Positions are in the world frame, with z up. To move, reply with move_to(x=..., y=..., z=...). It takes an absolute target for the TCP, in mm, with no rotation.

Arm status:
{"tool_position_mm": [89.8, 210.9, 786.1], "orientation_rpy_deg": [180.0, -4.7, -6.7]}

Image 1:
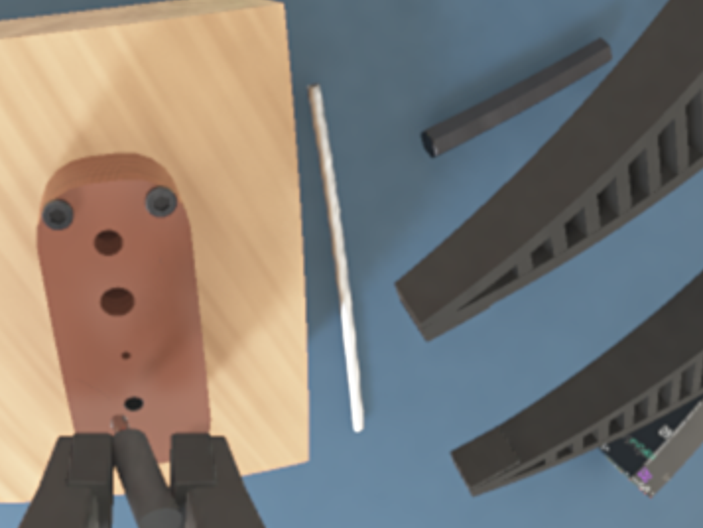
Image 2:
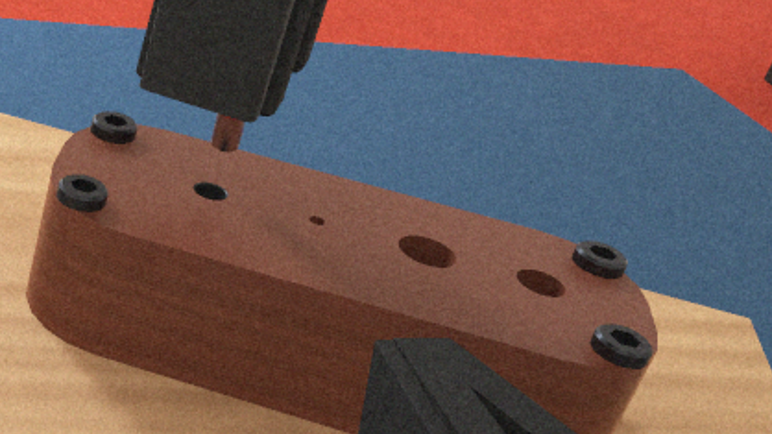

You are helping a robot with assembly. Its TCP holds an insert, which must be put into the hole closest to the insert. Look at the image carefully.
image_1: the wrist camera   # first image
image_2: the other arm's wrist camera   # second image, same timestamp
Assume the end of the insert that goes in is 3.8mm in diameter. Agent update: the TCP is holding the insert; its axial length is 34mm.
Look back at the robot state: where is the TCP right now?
[89.8, 210.9, 786.1]

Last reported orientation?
[180.0, -4.7, -6.7]

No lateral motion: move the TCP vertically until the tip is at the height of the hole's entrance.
move_to(x=89.8, y=210.9, z=780.6)
